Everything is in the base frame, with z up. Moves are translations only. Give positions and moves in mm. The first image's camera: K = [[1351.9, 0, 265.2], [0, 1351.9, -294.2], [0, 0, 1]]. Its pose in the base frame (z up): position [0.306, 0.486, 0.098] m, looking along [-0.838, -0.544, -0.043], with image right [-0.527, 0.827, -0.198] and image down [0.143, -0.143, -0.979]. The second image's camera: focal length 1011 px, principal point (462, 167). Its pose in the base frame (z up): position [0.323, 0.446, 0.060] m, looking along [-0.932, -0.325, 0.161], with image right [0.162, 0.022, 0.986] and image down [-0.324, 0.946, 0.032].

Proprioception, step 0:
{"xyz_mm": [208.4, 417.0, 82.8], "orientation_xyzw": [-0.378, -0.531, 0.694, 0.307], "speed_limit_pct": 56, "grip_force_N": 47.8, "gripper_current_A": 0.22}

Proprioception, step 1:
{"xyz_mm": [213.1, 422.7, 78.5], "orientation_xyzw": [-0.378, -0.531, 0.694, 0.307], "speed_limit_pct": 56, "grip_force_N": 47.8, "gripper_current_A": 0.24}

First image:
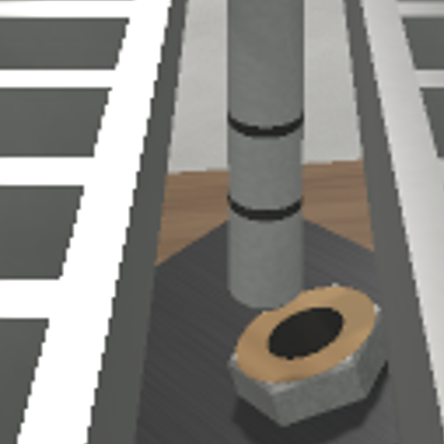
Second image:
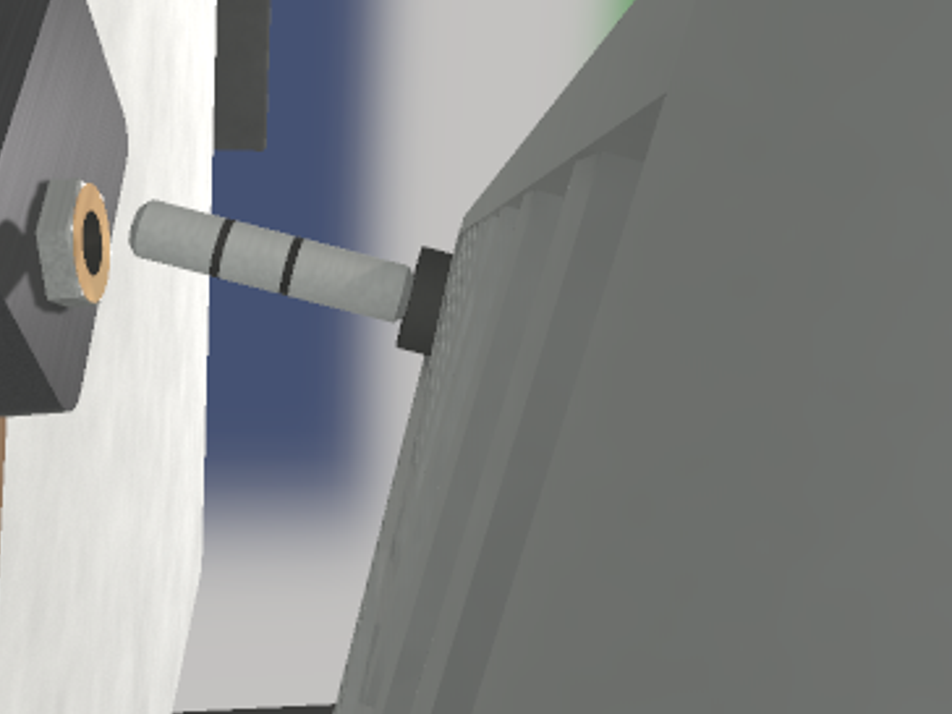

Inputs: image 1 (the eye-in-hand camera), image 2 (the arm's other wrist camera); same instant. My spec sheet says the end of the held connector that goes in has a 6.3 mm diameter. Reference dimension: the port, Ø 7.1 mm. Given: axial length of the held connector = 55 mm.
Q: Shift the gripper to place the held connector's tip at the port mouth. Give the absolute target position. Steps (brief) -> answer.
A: Now at [213.1, 422.7, 78.5]
Move by [-2.9, 1.2, -4.9]
x: 213.1 - 2.9 = 210.2
y: 422.7 + 1.2 = 423.9
z: 78.5 - 4.9 = 73.6
Answer: [210.2, 423.9, 73.6]
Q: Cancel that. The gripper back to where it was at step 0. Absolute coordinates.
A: [208.4, 417.0, 82.8]
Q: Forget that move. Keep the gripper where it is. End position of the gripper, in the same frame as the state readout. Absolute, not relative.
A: [213.1, 422.7, 78.5]
